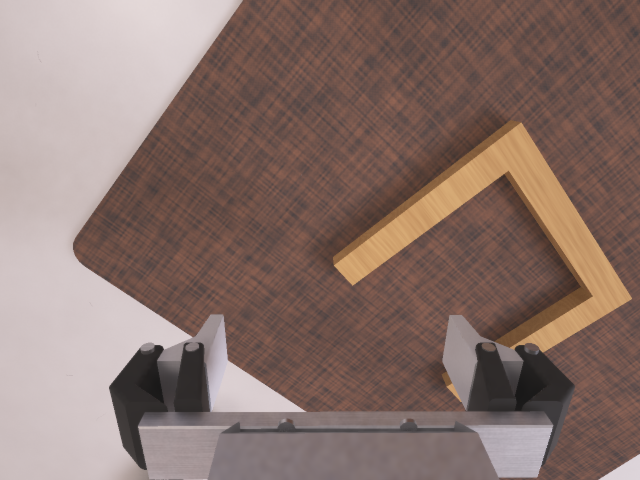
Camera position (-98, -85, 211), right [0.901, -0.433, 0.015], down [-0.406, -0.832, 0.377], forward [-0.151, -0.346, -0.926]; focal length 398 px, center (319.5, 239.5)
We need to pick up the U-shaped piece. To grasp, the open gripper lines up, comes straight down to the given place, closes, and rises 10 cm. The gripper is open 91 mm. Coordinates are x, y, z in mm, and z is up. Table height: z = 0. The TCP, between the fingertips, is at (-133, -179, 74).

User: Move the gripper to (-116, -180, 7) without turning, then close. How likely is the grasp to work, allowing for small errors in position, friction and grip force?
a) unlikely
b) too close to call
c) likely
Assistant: b

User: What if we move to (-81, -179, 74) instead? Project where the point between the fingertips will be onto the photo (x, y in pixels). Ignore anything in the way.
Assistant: (456, 290)

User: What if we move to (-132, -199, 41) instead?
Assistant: (351, 328)

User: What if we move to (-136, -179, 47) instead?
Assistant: (328, 306)

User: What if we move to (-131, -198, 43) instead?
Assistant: (353, 327)
